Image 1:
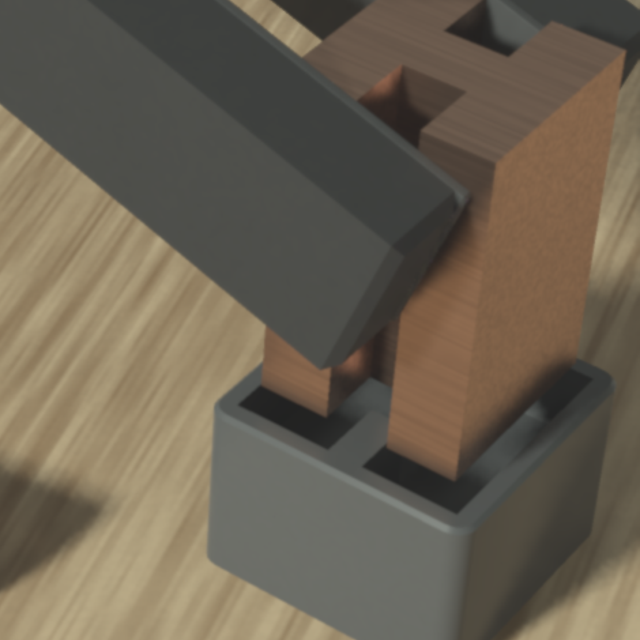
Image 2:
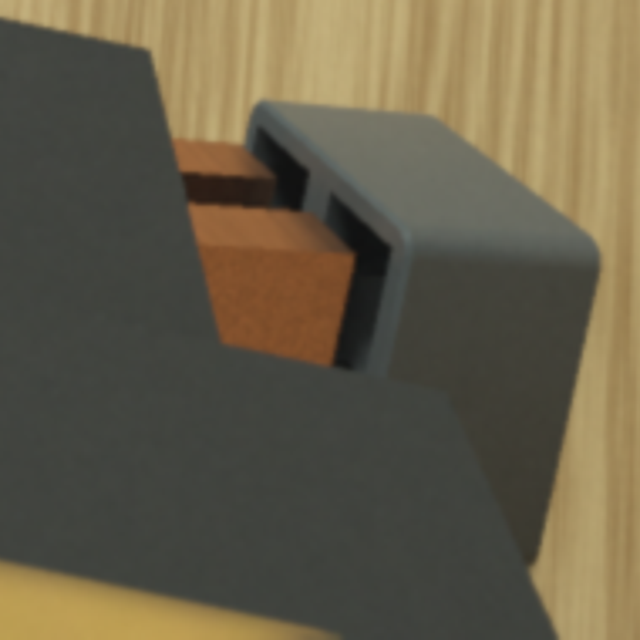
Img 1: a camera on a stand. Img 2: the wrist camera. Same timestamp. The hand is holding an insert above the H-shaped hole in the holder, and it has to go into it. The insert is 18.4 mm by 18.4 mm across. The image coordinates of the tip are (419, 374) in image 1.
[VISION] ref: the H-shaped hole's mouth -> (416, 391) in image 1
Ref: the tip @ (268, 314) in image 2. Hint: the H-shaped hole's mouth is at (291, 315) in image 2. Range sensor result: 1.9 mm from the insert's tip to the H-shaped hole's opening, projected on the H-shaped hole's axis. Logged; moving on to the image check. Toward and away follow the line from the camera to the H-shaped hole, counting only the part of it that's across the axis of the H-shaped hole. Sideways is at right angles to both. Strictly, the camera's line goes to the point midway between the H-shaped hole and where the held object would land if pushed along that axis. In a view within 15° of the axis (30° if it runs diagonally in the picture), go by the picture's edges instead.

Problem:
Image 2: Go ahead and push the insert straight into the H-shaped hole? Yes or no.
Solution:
Yes. It's lined up and straight, so guide it straight in.

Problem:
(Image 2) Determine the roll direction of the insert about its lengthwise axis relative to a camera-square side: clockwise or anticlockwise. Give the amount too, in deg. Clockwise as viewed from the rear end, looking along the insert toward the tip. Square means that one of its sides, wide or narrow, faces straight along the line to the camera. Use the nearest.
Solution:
26 degrees clockwise

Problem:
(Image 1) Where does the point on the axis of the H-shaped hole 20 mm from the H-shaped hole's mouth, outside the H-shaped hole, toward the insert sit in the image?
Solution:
(437, 194)

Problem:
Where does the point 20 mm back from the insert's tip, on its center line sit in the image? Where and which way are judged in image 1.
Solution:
(441, 175)

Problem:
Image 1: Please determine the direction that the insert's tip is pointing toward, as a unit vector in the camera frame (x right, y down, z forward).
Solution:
[0.00, 0.78, 0.63]

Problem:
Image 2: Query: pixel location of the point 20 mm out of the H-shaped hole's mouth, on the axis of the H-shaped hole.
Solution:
(51, 304)

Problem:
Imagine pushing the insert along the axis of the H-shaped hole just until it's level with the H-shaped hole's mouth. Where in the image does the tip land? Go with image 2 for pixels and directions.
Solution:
(290, 315)

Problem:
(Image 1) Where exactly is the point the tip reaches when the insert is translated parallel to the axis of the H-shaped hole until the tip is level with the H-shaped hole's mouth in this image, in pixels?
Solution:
(417, 392)
